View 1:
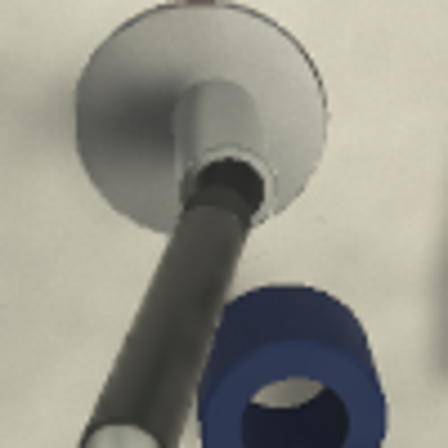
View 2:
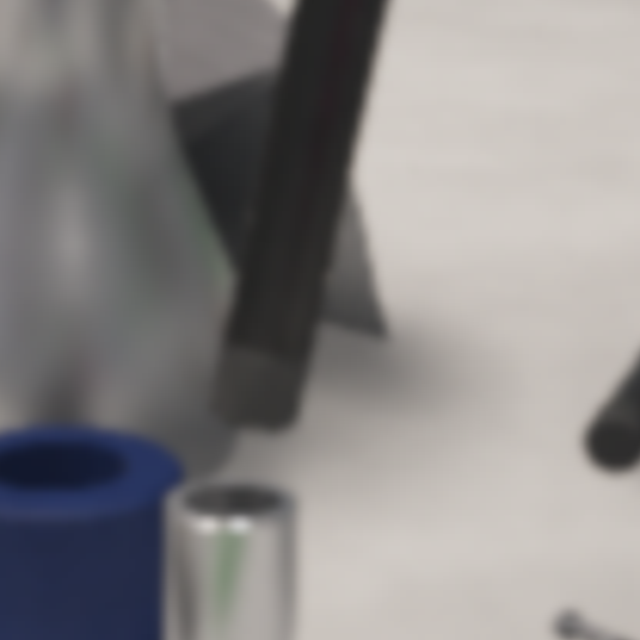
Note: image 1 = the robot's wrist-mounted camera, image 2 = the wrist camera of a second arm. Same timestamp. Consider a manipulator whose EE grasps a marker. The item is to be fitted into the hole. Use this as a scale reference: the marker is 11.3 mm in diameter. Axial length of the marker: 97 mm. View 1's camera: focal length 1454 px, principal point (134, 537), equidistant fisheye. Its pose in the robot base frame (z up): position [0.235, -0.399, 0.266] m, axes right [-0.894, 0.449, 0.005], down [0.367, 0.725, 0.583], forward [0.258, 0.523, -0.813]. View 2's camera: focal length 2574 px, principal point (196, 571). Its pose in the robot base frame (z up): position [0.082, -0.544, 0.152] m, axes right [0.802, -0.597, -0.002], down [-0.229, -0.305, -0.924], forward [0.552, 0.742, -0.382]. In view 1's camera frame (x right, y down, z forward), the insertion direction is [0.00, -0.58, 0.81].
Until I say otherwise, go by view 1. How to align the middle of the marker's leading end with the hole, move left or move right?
right

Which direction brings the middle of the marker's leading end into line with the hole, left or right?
right

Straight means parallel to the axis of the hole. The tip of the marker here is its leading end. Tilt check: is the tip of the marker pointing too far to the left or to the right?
right

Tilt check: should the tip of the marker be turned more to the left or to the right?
left
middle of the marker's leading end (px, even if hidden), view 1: (217, 215)
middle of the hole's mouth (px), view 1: (228, 191)
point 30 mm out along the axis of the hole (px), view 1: (240, 267)
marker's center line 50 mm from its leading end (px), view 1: (161, 362)
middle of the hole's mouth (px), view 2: (232, 501)
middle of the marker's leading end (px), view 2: (251, 420)
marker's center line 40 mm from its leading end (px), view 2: (321, 93)
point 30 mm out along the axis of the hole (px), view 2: (233, 262)
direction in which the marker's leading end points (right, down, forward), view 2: [-0.20, 0.92, 0.34]
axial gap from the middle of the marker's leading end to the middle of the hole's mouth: 10.3 mm
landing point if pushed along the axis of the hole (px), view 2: (251, 499)
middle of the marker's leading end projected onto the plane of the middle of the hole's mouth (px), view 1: (214, 191)

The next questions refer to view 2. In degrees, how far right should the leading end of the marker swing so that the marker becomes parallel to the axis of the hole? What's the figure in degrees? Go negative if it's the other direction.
+11

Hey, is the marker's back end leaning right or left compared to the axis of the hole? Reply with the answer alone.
right

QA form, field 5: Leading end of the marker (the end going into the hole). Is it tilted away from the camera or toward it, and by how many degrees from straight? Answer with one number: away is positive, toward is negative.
-2°

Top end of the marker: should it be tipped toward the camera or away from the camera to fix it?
toward
